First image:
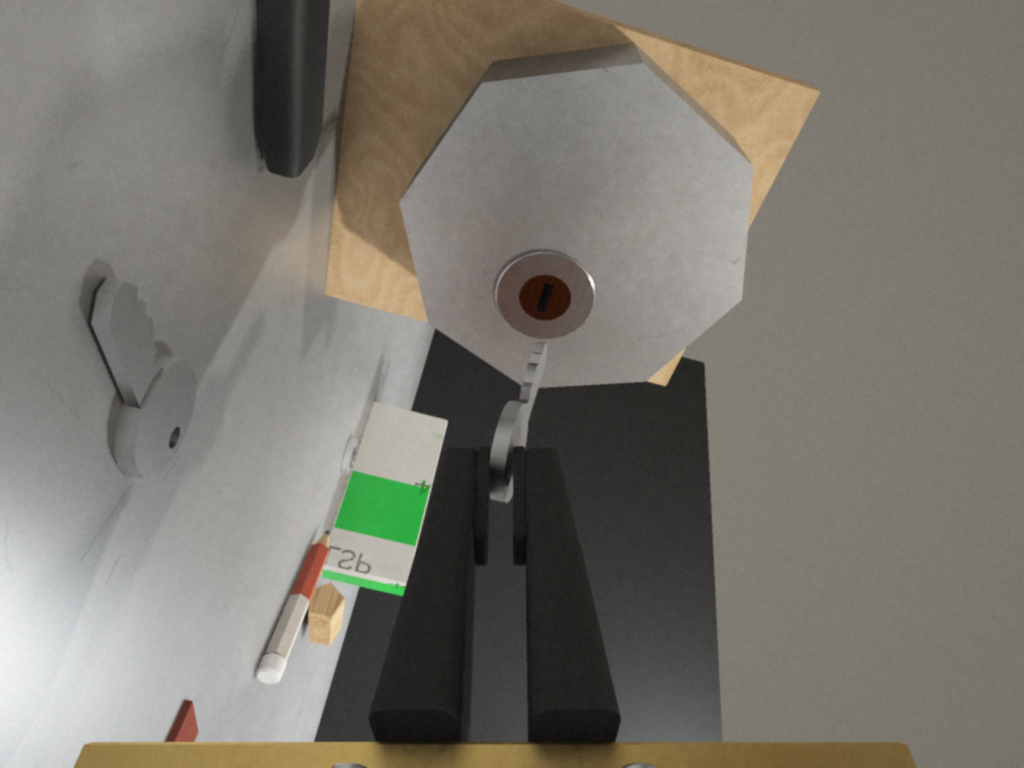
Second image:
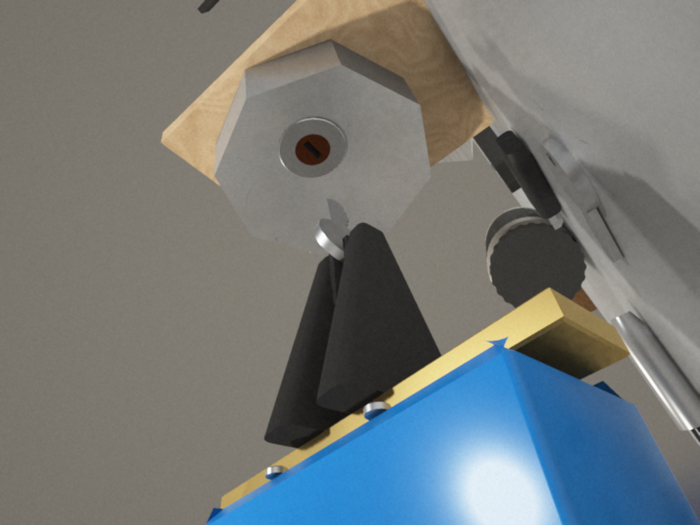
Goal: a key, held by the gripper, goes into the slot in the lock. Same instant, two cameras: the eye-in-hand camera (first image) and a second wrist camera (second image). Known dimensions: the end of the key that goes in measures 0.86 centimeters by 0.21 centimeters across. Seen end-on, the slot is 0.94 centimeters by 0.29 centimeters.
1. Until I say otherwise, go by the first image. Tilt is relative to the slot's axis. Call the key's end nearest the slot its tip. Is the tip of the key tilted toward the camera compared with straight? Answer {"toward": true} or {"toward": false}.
{"toward": true}

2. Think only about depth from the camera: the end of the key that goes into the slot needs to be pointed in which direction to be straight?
Away from the camera

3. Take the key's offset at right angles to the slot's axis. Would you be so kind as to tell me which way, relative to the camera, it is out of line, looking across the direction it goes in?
Toward the camera

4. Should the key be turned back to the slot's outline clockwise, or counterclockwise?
clockwise

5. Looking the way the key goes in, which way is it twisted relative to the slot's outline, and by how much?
Counterclockwise, 15.3°

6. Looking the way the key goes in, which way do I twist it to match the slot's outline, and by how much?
Clockwise, 15.3°

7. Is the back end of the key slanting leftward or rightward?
It slants leftward.

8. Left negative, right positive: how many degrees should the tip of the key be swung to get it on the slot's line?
-10.0°
